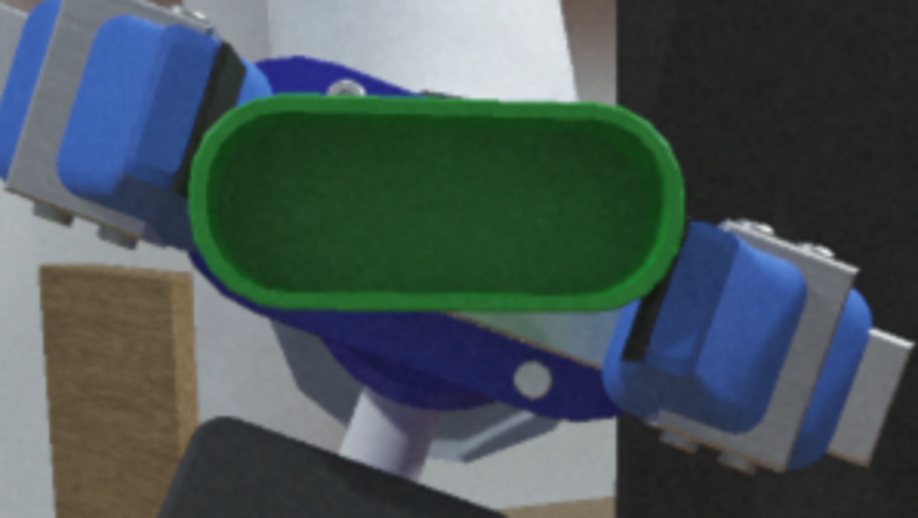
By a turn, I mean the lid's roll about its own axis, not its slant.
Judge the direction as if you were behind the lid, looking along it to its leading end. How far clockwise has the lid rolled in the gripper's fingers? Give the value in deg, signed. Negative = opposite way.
19
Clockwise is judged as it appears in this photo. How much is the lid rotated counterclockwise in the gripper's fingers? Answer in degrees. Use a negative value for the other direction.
19
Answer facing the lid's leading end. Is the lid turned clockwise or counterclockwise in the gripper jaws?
Counterclockwise
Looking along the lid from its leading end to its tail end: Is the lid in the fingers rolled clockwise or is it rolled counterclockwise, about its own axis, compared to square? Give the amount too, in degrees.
19° counterclockwise
